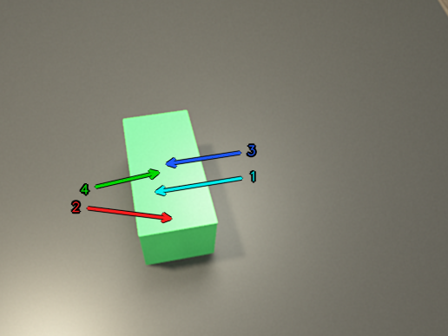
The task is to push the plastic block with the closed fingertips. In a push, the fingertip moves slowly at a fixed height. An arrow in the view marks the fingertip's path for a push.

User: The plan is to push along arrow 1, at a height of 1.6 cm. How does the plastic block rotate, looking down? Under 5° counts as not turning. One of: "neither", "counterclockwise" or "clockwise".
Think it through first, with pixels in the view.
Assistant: The push goes from (240, 178) to (157, 191).
In the view, it goes mostly left.
The center of mass is at (167, 184). Projected to the push's height, it's at (167, 190).
The push's line passes through the center of mass.
Pushing left, through the center of mass, slides it with almost no turn.
Answer: neither
